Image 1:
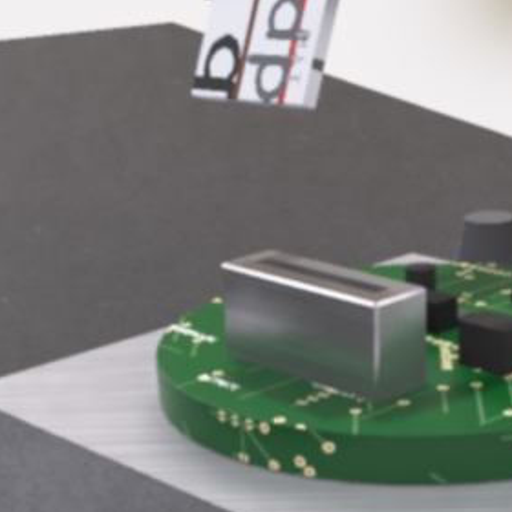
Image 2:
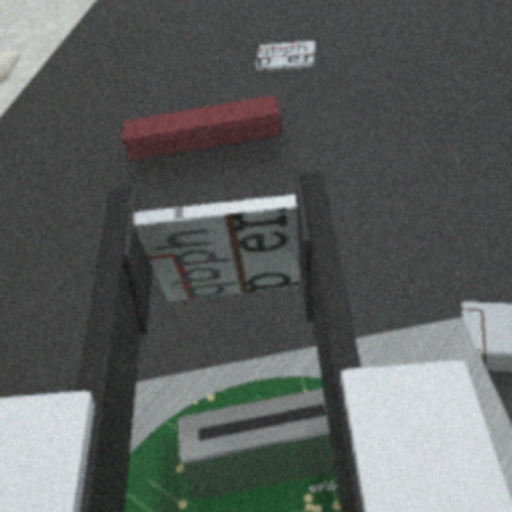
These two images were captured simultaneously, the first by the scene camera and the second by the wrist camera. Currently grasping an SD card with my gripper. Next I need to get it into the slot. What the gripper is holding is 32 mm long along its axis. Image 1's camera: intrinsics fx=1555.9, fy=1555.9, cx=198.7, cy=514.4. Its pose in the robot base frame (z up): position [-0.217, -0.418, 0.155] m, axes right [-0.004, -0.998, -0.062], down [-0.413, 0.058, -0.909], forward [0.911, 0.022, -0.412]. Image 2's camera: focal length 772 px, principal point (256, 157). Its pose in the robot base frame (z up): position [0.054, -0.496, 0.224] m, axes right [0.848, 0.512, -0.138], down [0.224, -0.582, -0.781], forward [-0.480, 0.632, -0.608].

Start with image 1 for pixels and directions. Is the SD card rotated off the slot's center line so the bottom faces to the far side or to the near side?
Near side

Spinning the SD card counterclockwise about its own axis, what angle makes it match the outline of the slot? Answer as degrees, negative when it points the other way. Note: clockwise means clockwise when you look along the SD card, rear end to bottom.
5

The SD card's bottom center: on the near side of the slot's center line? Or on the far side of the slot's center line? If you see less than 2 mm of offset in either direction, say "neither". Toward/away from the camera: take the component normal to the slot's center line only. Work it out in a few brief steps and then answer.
Image 1: bottom at (250, 102), slot at (319, 274)
Image 2: bottom at (233, 288), slot at (261, 422)
Let g be the gap along the axis, d the offset away from image 1's camera, and s the offset to the right in image 1
s ≈ -8.4 mm
In image 1 it looks 22.4 mm out along the axis: 0.96 g + 0.27 d + 0.01 s = 22.4
In image 2 it looks 23.6 mm out along the axis: 0.56 g - 0.59 d - 0.59 s = 23.6
Solving: g = 25.5 mm, d = -7.4 mm
Answer: Near side

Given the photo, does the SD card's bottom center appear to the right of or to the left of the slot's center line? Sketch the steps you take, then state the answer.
Bottom at (250, 102), slot at (319, 274)
Gap along the axis ≈ 25.4 mm
Pushed straight in, it lands at (259, 293)
Its miss has a component of 61.0 px left
Scale that way ≈ 7.27 px/mm
Offset = 61.0 / 7.27 = 8.4 mm
Answer: Left
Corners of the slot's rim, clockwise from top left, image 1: (254, 262), (268, 258), (390, 288), (375, 293)
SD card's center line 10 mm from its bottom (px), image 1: (267, 23)
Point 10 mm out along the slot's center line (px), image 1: (317, 203)
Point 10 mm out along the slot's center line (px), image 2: (254, 390)
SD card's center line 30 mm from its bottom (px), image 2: (215, 215)
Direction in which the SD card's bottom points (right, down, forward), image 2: [0.06, 0.51, 0.86]
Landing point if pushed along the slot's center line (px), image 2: (253, 373)

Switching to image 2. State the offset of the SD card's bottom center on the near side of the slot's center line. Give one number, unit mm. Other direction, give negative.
-11.3

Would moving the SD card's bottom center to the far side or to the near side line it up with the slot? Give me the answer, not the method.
Near side
